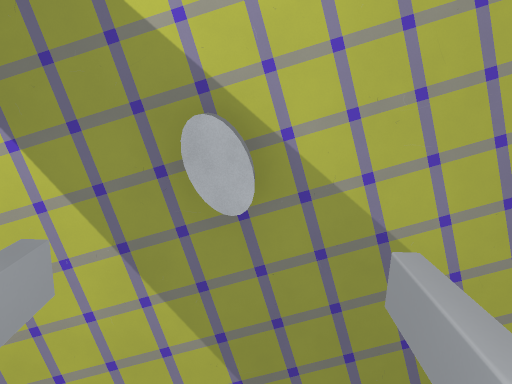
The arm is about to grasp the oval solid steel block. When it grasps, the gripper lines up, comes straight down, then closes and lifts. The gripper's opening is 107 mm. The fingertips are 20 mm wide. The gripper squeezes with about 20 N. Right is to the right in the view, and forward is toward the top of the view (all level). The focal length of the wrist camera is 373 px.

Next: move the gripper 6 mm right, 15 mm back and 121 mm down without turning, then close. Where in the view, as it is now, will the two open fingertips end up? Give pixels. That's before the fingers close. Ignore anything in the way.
(164, 206) and (331, 212)

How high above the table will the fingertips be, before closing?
7 mm

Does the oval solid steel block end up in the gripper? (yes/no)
no
